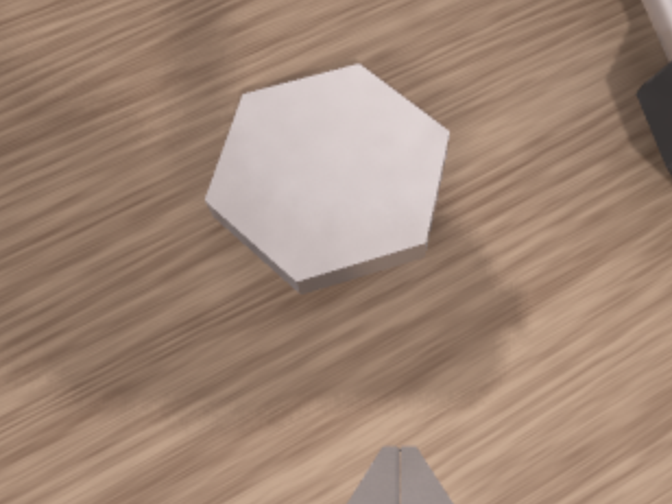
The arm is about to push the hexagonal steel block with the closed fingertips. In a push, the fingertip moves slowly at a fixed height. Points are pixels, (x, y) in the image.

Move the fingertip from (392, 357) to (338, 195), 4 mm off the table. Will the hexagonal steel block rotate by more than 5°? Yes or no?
No

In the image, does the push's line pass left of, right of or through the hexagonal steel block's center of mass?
Through it

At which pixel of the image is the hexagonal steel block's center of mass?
(331, 173)

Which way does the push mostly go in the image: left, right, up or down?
up
